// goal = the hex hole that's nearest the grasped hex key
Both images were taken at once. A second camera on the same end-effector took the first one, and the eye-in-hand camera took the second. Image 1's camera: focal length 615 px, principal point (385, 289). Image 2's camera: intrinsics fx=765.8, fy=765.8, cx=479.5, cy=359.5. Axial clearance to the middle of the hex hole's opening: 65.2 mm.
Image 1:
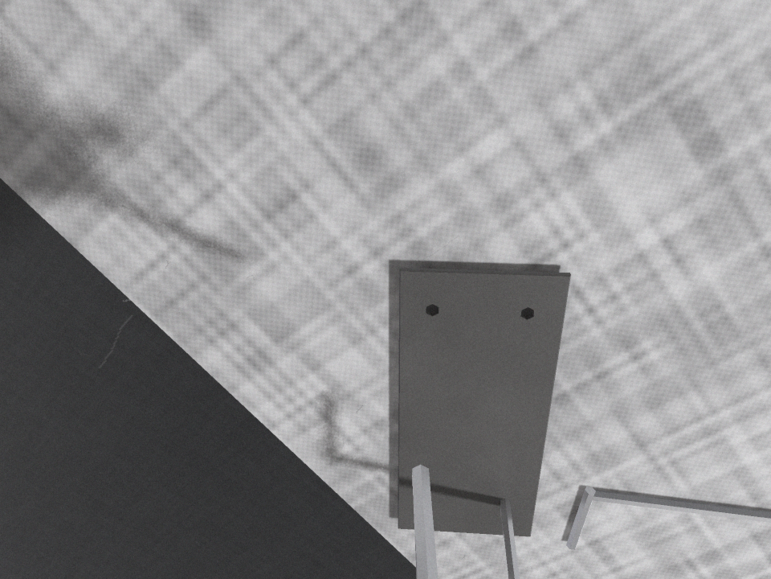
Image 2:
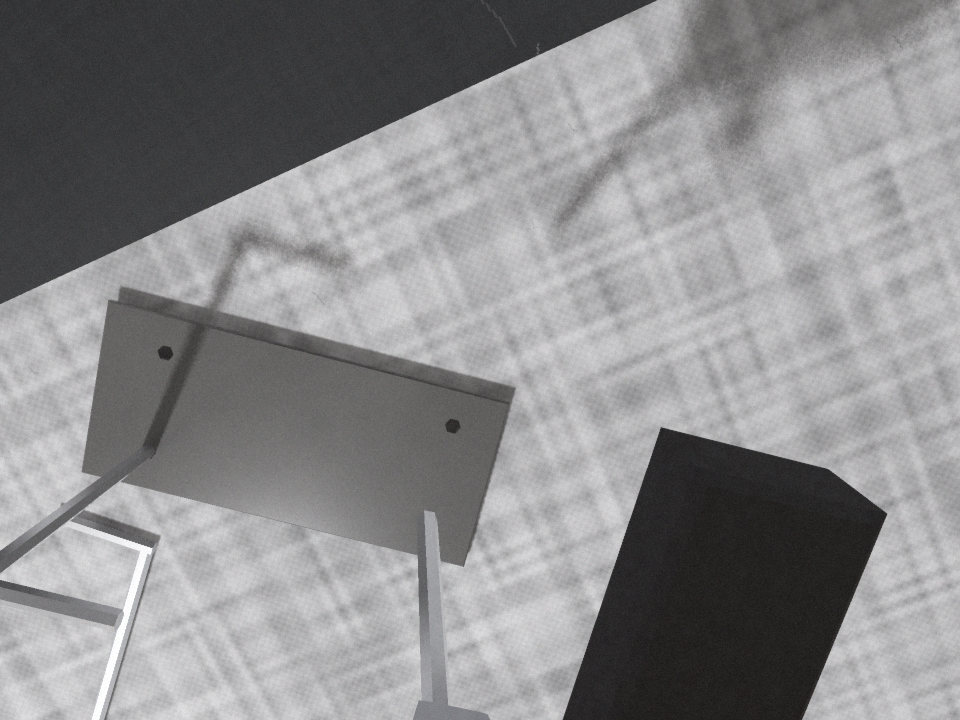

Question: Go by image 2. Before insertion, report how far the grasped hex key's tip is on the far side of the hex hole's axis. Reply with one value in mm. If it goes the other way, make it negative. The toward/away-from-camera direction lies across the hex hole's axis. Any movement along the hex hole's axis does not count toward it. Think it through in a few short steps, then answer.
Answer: Image 2: tip at (427, 518), hex hole at (452, 426)
Image 1: tip at (420, 471), hex hole at (432, 310)
Let g be the gap along the axis, d the offset away from image 2's camera, and s the offset to the right in image 2
s ≈ -1.9 mm
In image 2 it looks 17.9 mm out along the axis: 0.3 g + 0.95 d + 0.01 s = 17.9
In image 1 it looks 34.5 mm out along the axis: 0.5 g - 0.05 d - 0.86 s = 34.5
Solving: g = 65.5 mm, d = -1.8 mm
Answer: -1.8

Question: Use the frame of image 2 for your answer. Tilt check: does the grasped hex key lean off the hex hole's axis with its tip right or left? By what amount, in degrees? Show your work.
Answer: Tip at (427, 518)
30 mm back along its center line: (432, 618)
If it were straight, that would be at (410, 602)
The difference has a component of 24.5 px right
At about 6.64 px/mm, that's 24.5 / 6.64 = 3.7 mm
Its back end leans asin(3.7 / 30) = 7° that way, so its tip points left
Answer: 7° left

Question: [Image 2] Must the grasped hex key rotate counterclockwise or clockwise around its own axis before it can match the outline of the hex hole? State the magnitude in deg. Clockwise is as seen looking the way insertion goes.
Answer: 1° counterclockwise

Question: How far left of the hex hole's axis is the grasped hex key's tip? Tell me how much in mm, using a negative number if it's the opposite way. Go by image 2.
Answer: 1.9

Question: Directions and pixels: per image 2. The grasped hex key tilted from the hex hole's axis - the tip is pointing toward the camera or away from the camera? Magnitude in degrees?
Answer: 4° toward

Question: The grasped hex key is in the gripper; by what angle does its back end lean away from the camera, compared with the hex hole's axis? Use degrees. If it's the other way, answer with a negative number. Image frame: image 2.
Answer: 4
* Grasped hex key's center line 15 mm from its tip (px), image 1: (423, 521)
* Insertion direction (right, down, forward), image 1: [0.08, -0.47, 0.88]
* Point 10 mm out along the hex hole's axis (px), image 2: (450, 437)
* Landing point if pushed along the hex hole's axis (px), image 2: (447, 418)
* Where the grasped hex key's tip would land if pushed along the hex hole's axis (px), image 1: (426, 315)
